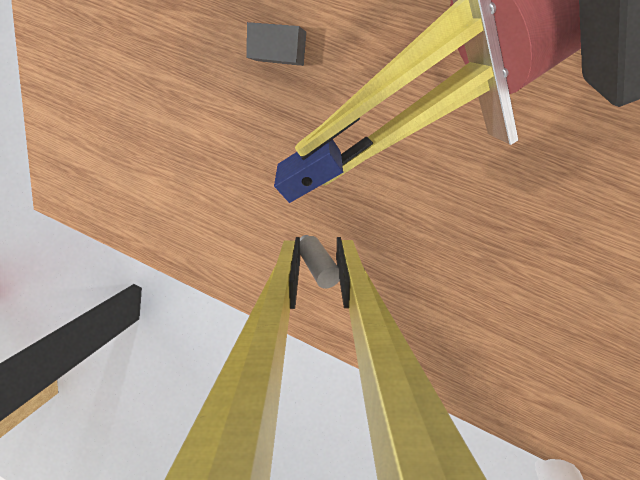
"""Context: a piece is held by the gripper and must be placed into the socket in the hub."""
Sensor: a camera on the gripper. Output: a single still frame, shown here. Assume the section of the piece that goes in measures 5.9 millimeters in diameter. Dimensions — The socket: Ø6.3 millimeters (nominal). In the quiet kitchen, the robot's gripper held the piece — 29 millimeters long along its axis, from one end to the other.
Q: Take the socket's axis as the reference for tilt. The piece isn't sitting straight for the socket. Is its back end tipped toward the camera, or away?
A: Toward
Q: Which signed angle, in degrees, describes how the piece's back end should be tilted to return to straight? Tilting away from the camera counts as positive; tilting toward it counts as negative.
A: +11°
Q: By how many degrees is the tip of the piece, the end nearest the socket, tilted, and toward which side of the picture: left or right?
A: 20° to the left
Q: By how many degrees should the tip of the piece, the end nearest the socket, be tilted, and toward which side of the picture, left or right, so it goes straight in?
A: 20° to the right
